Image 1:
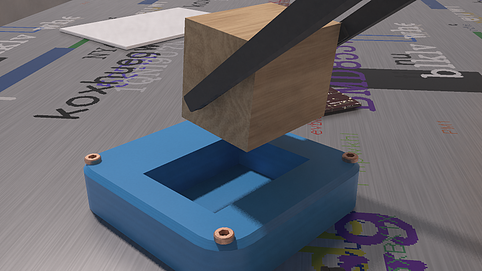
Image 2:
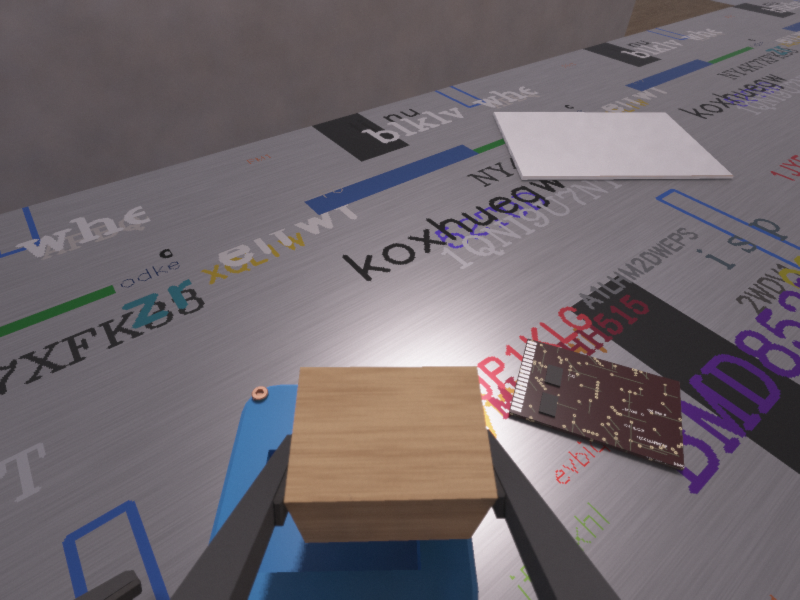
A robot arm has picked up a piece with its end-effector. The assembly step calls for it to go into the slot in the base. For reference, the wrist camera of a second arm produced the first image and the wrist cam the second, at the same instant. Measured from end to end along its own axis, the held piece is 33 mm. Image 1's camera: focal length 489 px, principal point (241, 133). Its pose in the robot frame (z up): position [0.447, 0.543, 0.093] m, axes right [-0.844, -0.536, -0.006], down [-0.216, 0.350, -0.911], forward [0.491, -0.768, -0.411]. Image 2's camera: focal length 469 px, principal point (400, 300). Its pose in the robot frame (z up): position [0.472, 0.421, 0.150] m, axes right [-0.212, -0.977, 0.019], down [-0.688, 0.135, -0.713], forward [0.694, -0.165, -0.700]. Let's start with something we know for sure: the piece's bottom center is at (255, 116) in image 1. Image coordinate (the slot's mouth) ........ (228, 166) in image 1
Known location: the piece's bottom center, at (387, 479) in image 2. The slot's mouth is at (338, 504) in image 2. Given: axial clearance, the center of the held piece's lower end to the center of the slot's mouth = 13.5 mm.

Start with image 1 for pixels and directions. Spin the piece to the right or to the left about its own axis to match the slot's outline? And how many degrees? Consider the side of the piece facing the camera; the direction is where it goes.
Left, 1°
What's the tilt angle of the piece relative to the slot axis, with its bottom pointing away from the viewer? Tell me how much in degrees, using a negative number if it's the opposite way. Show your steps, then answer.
Bottom at (255, 116)
30 mm back along its center line: (264, 30)
If it were straight, that would be at (255, 28)
The difference has a component of 1.4 px toward the viewer
At about 0.7 px/mm, that's 1.4 / 0.7 = 2.0 mm
Its upper end leans asin(2.0 / 30) = 4° that way, so its bottom points away from the viewer
Answer: 4
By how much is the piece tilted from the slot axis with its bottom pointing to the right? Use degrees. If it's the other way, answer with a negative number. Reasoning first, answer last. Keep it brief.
Bottom at (255, 116)
30 mm back along its center line: (264, 30)
If it were straight, that would be at (255, 28)
The difference has a component of 8.9 px to the right
At about 3.18 px/mm, that's 8.9 / 3.18 = 2.8 mm
Its upper end leans asin(2.8 / 30) = 5° that way, so its bottom points to the left
Answer: -5
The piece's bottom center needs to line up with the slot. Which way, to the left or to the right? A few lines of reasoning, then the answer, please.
Bottom at (255, 116), slot at (228, 166)
Gap along the axis ≈ 13.5 mm
Pushed straight in, it lands at (254, 151)
Its miss has a component of 26.3 px to the right
Scale that way ≈ 2.92 px/mm
Offset = 26.3 / 2.92 = 9.0 mm
Answer: Left
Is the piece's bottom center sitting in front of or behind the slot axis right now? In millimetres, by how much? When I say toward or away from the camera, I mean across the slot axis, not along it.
Behind, 10.7 mm
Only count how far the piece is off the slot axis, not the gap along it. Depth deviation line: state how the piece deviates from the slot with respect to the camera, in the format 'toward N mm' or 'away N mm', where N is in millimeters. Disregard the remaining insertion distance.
away 10.7 mm
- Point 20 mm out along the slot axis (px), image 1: (227, 110)
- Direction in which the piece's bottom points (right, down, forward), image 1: [-0.09, 0.88, 0.47]
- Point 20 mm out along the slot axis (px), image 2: (332, 472)
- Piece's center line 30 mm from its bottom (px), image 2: (390, 433)
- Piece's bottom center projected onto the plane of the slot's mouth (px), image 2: (387, 500)
